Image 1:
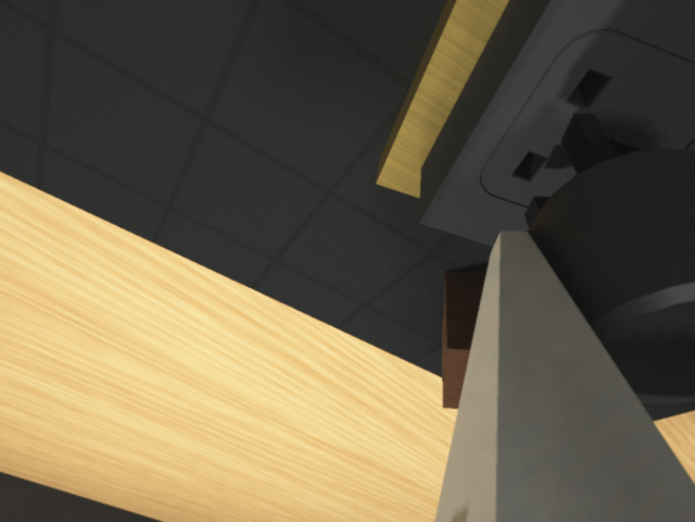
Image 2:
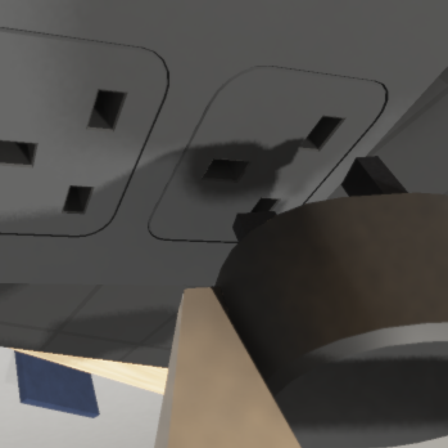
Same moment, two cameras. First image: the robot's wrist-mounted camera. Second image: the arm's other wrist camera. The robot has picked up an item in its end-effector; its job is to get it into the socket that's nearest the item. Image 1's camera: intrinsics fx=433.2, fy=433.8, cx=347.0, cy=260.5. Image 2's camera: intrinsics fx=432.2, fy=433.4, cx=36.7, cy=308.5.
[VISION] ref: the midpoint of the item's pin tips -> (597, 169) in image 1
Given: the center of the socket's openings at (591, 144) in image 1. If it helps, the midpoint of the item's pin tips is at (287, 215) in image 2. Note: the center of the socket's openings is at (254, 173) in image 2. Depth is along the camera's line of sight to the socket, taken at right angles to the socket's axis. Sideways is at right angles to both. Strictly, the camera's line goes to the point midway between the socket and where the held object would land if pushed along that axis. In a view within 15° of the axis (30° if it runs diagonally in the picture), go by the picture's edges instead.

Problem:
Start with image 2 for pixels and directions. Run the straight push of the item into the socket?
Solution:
Not yet. Swing the item's rear end 3° to the right and 8° away from the viewer, pivoting on its tip. Turn it 15° clockwise, as seen from its rear end. Shift the item 1 mm to the left and 3 mm toward the viewer. Then guide it straight in.
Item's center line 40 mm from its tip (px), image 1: (682, 330)
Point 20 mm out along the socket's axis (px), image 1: (614, 196)
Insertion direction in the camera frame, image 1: [0.14, -0.74, 0.66]
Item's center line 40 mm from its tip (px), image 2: (373, 376)
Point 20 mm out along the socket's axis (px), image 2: (293, 234)
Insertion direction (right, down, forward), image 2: [-0.13, -0.82, 0.56]
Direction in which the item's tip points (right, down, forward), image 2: [0.01, -0.79, 0.62]
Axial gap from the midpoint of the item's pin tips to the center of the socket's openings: 13 mm
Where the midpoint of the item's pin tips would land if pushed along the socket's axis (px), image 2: (262, 177)
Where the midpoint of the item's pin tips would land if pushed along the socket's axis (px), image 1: (583, 137)
